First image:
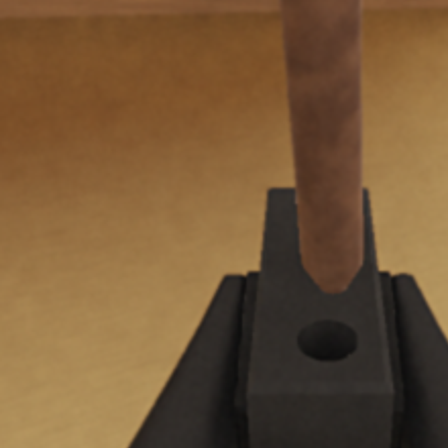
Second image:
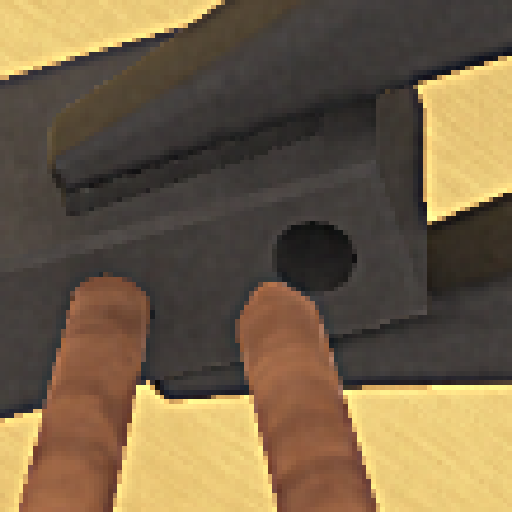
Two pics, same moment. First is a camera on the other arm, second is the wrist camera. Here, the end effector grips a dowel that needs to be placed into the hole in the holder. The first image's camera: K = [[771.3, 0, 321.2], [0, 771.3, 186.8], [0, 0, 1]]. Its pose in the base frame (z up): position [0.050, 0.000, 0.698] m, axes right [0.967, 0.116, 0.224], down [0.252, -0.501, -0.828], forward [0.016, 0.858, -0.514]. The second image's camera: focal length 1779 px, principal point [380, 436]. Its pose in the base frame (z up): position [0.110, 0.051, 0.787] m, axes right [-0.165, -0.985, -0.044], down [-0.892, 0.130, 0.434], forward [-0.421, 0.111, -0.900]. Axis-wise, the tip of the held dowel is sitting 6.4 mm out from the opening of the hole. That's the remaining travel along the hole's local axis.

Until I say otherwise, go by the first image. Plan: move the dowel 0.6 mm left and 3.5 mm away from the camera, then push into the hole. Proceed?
No. That move goes the wrong way. Swing the dowel's rear end 3 deg right and 11 deg away from the camera, pivoting on its leading end. Shift the dowel 0.6 mm left and 3.5 mm toward the camera. Then guide it straight in.
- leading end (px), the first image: [333, 282]
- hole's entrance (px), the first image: [327, 340]
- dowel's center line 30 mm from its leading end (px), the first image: [324, 81]
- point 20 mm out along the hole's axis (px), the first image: [329, 204]
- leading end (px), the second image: [271, 299]
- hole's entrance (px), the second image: [314, 258]
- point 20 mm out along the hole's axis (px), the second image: [305, 387]
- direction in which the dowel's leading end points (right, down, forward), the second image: [-0.19, -0.60, 0.78]
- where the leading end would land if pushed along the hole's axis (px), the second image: [275, 261]
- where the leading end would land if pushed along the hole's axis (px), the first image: [332, 321]
